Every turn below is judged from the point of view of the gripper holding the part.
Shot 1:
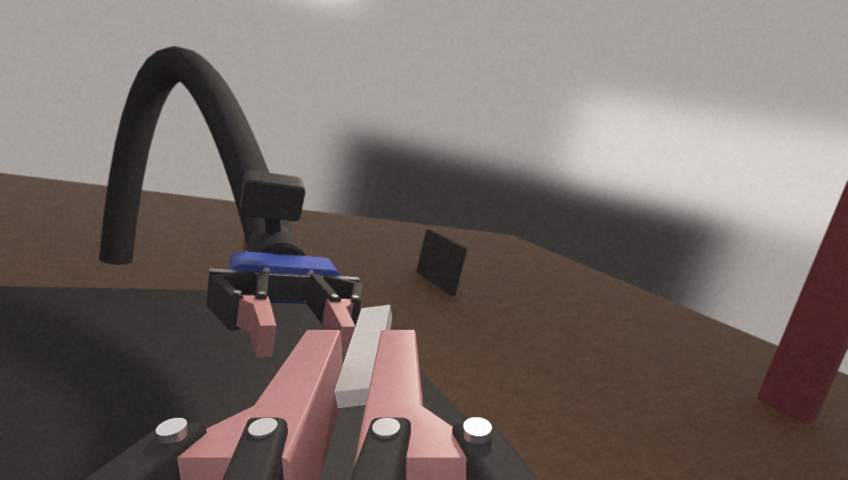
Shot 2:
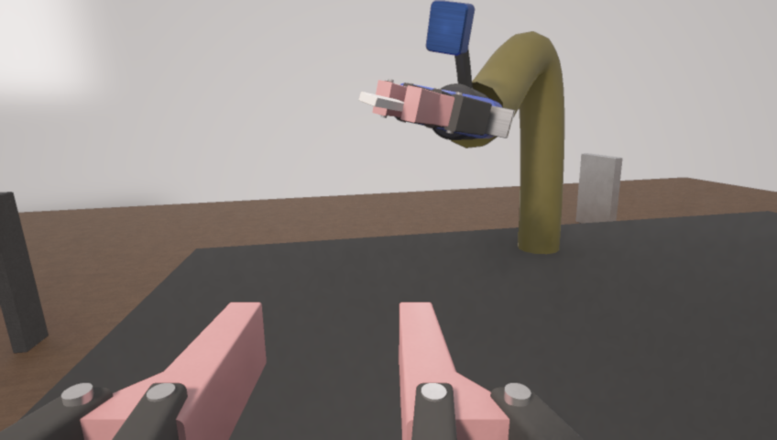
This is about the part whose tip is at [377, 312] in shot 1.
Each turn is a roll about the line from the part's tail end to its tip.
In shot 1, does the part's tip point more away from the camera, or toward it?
away
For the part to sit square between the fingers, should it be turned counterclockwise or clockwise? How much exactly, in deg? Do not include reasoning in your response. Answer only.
clockwise, 7.8 degrees
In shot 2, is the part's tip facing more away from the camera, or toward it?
toward
